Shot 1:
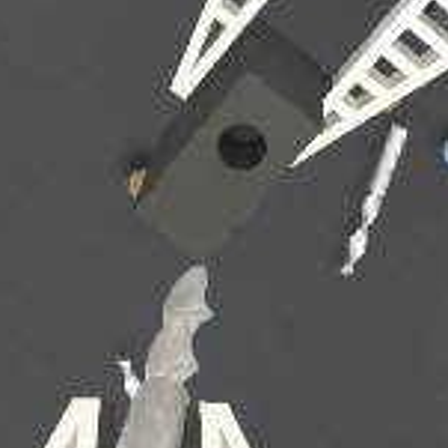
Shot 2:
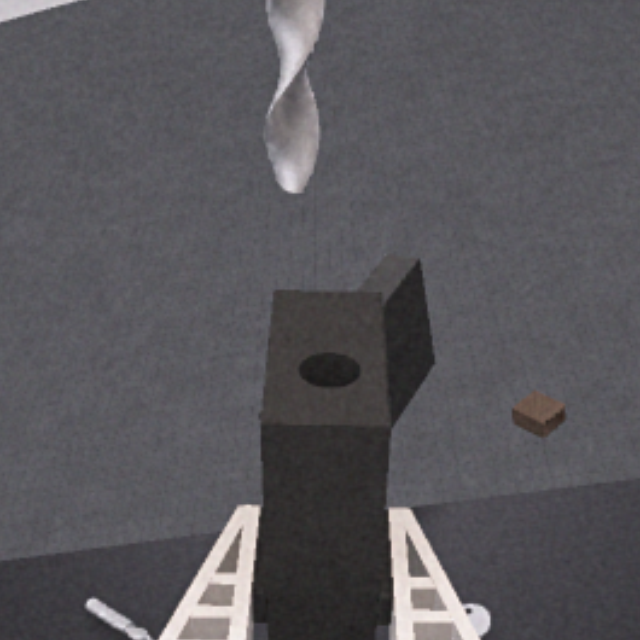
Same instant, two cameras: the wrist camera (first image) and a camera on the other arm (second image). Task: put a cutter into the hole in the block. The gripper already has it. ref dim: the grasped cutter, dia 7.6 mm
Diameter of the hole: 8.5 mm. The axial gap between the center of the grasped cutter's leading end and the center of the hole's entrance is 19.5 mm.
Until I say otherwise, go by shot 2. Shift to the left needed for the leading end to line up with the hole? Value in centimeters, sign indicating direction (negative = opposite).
-0.54

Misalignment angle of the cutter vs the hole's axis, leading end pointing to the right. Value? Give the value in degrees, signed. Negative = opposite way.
-2

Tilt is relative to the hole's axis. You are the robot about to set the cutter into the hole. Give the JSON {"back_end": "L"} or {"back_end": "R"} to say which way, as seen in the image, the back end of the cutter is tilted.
{"back_end": "R"}
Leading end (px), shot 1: [195, 285]
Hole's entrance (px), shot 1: [241, 147]
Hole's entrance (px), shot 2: [329, 369]

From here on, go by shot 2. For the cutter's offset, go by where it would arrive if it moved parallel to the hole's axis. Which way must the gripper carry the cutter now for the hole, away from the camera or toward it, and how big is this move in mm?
Toward the camera, 18.1 mm.

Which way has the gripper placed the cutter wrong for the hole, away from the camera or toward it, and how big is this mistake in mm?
Away from the camera, 18.1 mm.
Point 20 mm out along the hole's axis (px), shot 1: [235, 184]
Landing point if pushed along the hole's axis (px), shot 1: [204, 242]
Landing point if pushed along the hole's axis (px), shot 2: [292, 301]
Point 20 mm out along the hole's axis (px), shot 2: [331, 237]
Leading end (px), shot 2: [290, 183]
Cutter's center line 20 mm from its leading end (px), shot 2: [293, 47]

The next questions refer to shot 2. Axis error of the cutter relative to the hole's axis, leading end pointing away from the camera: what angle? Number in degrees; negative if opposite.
0
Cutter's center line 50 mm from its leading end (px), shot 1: [152, 433]
